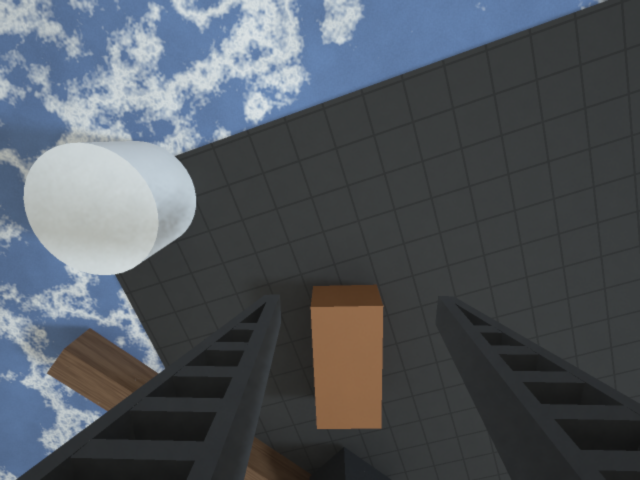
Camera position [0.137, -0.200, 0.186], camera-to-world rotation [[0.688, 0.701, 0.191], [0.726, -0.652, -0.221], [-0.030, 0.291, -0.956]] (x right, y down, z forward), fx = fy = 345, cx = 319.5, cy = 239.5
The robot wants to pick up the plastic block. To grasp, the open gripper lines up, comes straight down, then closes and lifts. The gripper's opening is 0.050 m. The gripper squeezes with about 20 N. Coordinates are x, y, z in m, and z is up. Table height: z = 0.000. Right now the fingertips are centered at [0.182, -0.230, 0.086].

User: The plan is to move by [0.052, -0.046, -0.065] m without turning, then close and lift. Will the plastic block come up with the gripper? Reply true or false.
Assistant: true
